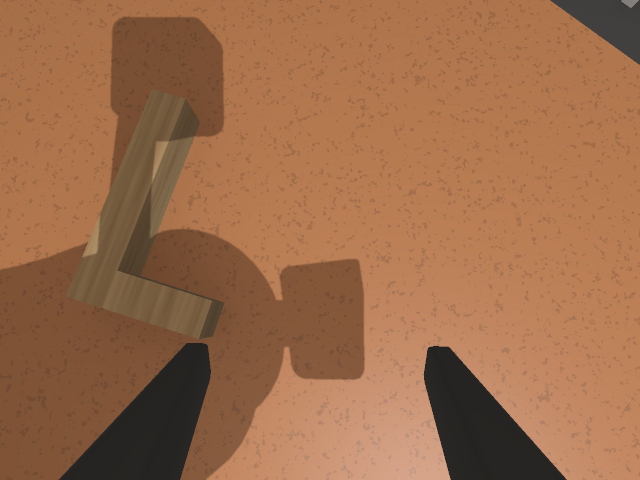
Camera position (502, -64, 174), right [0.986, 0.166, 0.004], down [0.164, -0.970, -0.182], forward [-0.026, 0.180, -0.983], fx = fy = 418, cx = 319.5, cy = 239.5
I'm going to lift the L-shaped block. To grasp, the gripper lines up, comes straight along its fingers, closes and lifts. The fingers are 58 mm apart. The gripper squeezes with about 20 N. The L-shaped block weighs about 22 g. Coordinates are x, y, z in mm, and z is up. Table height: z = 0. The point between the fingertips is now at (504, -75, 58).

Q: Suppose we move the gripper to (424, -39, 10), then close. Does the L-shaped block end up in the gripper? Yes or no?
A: Yes
